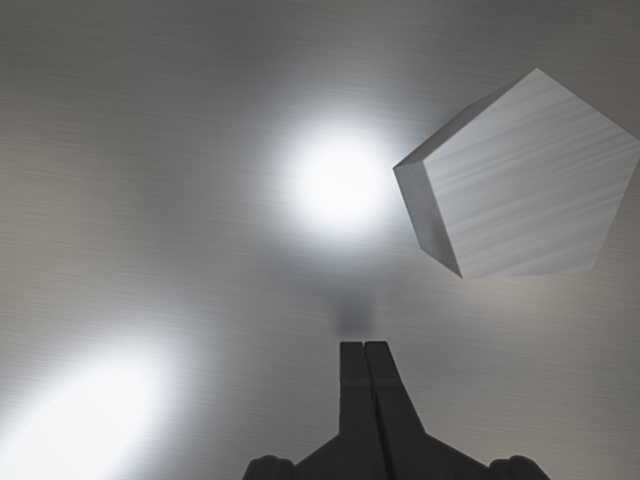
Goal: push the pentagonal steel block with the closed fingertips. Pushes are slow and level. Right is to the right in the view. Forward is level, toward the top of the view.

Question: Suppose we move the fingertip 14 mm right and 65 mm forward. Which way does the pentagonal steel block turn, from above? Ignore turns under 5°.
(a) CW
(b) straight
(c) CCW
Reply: a
